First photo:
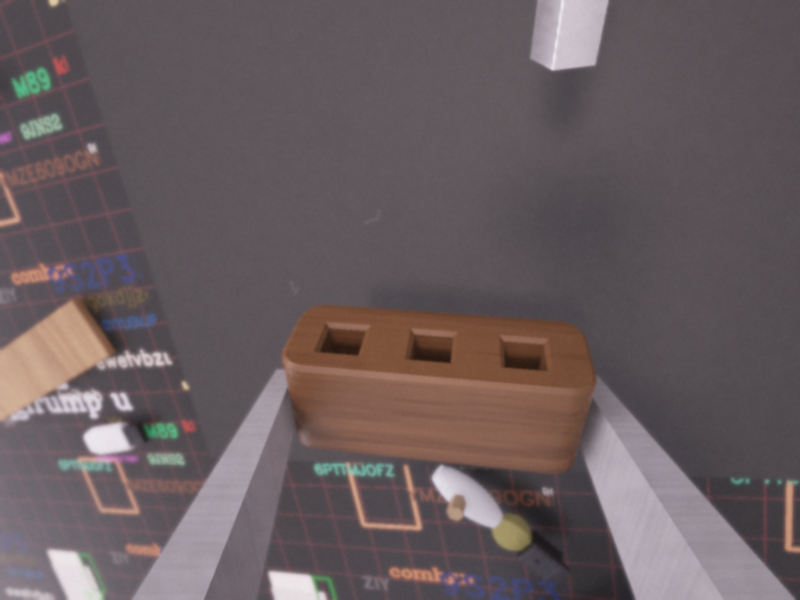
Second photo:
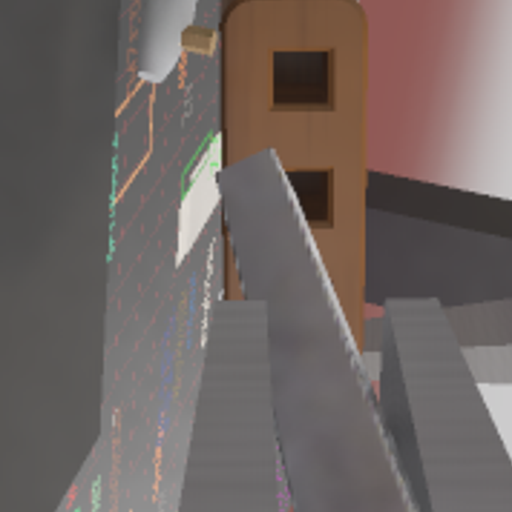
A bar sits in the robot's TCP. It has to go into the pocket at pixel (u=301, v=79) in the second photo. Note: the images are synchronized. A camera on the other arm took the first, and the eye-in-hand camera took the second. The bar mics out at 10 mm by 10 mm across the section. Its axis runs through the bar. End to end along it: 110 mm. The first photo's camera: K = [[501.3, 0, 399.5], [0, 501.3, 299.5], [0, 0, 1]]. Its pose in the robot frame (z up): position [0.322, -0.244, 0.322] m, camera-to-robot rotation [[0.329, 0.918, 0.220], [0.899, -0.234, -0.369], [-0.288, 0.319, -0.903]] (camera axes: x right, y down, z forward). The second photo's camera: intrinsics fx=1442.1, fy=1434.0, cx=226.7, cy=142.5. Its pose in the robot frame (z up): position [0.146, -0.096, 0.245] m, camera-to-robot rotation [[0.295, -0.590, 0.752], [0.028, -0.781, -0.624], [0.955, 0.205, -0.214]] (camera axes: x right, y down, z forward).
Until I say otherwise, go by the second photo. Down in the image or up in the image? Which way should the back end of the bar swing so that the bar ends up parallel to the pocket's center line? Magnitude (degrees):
0.0°

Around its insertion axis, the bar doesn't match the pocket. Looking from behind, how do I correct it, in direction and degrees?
Clockwise by 24.4°

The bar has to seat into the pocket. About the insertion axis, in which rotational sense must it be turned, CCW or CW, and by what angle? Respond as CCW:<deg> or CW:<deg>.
CW:24.4

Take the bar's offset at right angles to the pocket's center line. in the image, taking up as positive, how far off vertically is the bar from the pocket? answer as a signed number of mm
-0.7 mm

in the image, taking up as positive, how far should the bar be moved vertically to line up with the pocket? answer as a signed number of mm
+0.7 mm

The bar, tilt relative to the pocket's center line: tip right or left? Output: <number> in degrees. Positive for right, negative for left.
-4.1

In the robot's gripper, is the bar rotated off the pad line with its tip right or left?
Left

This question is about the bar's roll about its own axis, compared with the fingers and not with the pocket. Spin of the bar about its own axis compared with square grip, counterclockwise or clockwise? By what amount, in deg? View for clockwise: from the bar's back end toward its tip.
24.4° counterclockwise

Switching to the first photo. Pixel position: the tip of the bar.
[562, 61]

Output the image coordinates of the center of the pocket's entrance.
[525, 352]

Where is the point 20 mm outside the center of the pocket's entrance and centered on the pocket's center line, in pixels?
[535, 291]

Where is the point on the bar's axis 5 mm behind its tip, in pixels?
[566, 34]

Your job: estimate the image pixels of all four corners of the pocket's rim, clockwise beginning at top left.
[503, 337], [544, 340], [548, 368], [505, 364]

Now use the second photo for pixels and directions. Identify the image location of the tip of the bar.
[256, 187]

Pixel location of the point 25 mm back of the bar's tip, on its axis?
[273, 241]

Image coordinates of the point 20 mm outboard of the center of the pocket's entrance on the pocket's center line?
[307, 103]

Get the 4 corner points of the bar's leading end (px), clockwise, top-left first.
[213, 173], [271, 146], [298, 201], [240, 228]

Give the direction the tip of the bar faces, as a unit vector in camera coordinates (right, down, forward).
[-0.08, -0.27, 0.96]

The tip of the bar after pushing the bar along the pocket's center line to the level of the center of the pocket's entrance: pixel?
[247, 83]

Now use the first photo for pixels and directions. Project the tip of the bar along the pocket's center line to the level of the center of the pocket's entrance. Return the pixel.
[520, 327]
